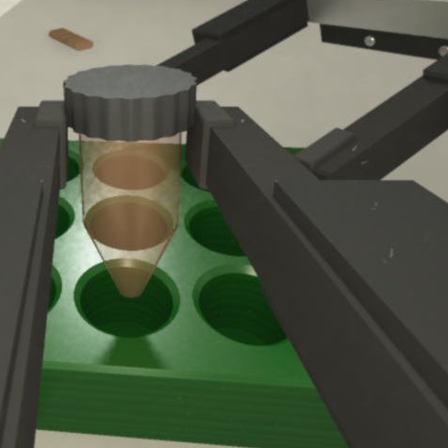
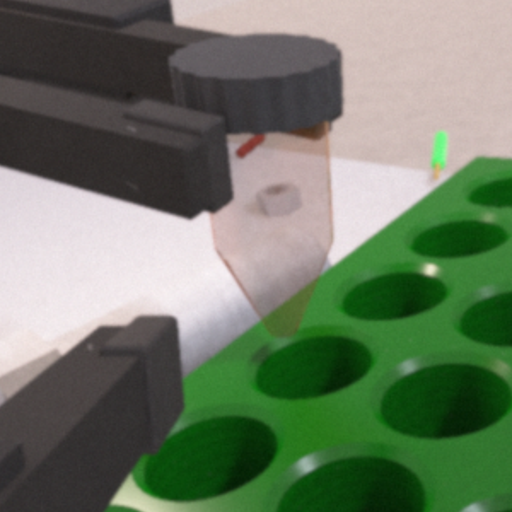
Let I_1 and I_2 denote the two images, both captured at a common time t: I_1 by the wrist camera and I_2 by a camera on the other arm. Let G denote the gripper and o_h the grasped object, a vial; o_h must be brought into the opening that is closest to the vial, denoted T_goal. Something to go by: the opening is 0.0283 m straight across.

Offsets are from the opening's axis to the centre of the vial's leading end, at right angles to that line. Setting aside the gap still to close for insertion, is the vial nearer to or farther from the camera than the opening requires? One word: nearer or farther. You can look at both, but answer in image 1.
nearer
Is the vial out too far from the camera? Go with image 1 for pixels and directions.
No
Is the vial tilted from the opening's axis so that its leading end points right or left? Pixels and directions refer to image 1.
right
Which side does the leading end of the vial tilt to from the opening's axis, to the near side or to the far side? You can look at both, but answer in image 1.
near side
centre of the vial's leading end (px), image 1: [130, 290]
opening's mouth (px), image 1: [126, 294]
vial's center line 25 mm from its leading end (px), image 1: [130, 213]
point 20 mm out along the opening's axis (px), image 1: [128, 243]
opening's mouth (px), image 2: [312, 359]
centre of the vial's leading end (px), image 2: [283, 330]
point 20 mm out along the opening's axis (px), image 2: [294, 284]
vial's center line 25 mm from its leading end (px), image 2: [273, 232]
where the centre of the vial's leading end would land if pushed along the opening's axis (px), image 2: [289, 357]
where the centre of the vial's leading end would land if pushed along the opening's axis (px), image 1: [130, 309]
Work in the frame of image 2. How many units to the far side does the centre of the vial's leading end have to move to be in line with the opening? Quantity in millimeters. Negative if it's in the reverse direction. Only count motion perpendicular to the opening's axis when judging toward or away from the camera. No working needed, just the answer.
-3
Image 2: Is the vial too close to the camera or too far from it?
Too far
